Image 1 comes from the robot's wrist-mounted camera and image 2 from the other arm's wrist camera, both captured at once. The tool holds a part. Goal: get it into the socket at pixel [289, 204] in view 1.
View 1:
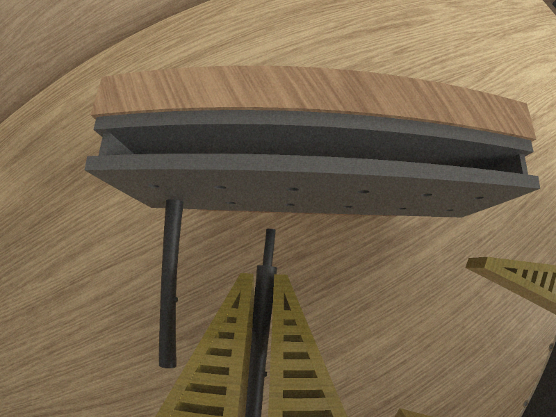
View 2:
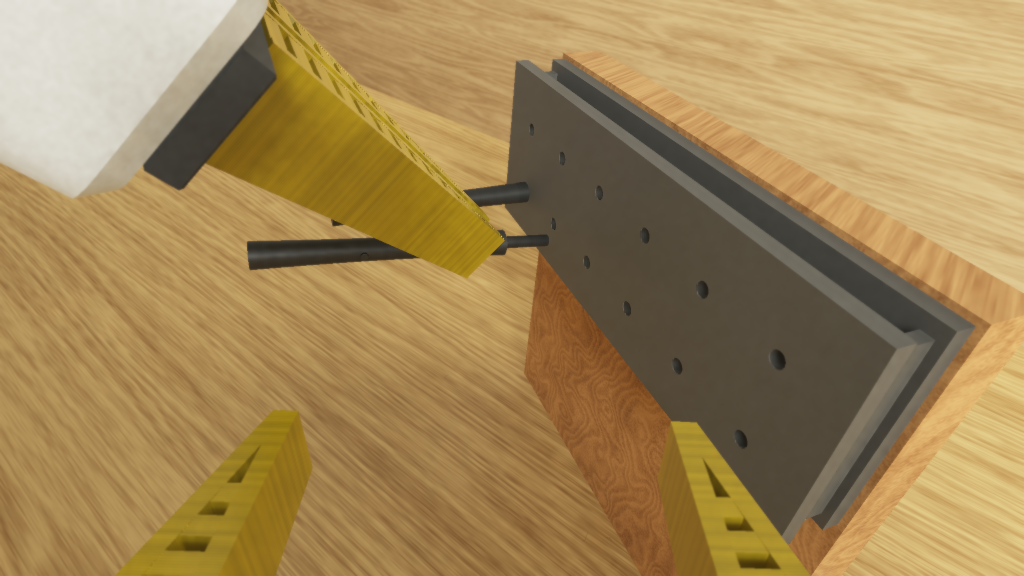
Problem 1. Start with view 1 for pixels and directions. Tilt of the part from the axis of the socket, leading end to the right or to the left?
right

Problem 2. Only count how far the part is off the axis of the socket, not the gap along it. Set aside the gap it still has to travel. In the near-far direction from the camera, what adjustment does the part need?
Move it farther from the camera.

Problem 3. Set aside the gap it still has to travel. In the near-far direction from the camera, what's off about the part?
It's too near the camera.

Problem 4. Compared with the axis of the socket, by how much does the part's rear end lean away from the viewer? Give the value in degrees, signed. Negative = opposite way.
-4

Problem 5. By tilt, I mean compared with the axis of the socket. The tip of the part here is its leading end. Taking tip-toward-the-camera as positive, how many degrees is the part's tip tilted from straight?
-4 degrees

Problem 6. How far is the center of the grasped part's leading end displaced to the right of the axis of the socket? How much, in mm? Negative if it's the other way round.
-6.8

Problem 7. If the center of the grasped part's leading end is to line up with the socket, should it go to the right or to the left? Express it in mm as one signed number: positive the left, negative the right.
-6.8

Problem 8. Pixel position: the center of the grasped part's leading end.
[271, 229]

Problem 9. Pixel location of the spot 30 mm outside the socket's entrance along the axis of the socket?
[287, 281]

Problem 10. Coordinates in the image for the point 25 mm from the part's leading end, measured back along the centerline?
[264, 296]

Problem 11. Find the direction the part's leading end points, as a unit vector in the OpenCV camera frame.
[0.10, -0.96, 0.27]

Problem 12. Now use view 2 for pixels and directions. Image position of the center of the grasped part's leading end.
[546, 240]

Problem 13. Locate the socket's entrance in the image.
[586, 262]

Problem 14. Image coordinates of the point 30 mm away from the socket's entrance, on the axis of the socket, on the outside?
[494, 278]

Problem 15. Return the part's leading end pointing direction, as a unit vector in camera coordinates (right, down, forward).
[0.94, -0.07, 0.33]

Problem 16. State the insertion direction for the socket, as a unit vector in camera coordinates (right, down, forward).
[0.92, -0.17, 0.35]

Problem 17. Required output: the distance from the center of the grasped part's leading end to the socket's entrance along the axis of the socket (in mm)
10.8 mm

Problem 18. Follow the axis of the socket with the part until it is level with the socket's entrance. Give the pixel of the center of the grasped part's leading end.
[578, 235]

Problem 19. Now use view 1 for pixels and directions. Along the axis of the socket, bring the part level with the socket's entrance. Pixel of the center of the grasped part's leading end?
[272, 201]

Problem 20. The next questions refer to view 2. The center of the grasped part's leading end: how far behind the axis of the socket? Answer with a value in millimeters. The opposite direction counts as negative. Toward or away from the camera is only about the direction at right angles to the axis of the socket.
2.3

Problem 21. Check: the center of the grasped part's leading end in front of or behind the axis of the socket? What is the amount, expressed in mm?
behind, 2.3 mm
